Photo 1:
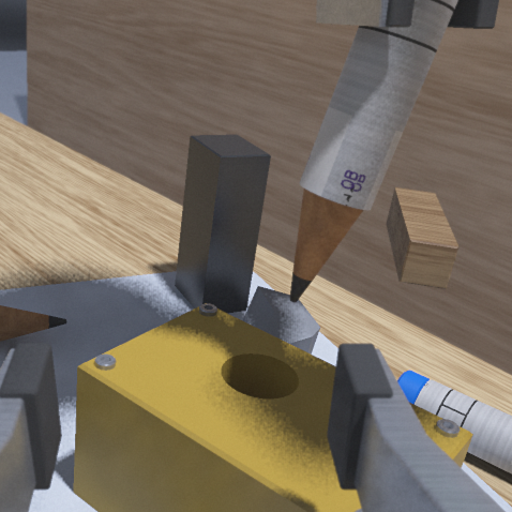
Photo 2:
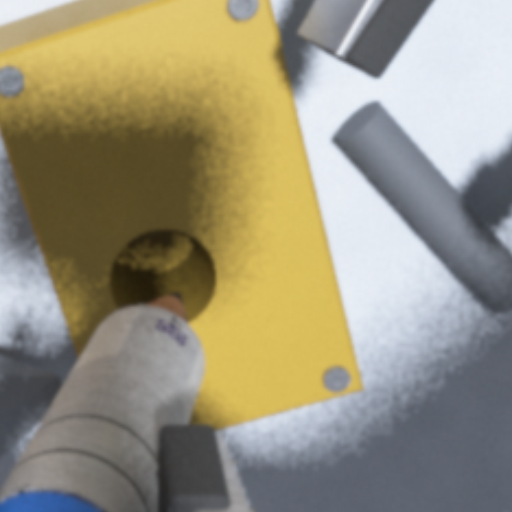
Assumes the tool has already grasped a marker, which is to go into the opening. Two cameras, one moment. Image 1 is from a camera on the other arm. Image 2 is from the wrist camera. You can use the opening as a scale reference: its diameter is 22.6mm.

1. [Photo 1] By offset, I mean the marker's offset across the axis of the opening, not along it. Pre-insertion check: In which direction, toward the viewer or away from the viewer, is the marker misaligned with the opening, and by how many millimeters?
Toward the viewer, 5.2 mm
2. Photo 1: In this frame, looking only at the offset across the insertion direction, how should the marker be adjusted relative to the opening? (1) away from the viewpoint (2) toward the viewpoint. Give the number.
1
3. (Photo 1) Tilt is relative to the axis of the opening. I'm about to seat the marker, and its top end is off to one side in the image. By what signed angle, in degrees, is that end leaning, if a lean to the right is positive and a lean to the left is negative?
11°
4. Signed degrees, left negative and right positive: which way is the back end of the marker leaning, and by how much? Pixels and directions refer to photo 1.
+11°
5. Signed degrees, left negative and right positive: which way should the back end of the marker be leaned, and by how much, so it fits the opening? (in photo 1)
-11°
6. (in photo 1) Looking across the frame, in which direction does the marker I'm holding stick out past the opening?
To the right.
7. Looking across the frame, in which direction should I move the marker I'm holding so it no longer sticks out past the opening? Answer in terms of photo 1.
To the left.
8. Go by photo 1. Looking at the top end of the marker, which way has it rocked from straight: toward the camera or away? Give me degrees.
Away from the camera, 10°
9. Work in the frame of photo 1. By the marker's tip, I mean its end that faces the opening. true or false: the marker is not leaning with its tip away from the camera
true
